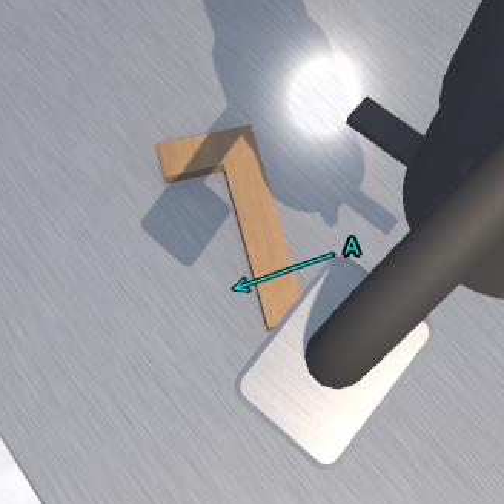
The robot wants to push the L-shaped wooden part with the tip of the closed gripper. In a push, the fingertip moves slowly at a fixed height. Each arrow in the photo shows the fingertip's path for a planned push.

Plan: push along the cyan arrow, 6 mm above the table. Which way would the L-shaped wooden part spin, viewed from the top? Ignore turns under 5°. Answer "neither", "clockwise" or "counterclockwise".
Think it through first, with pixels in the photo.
The push goes from (333, 254) to (235, 288).
In the photo, it goes mostly left.
The center of mass is at (242, 207).
The push's line passes below the center of mass.
Pushing left, below the center of mass, turns it clockwise.
Answer: clockwise
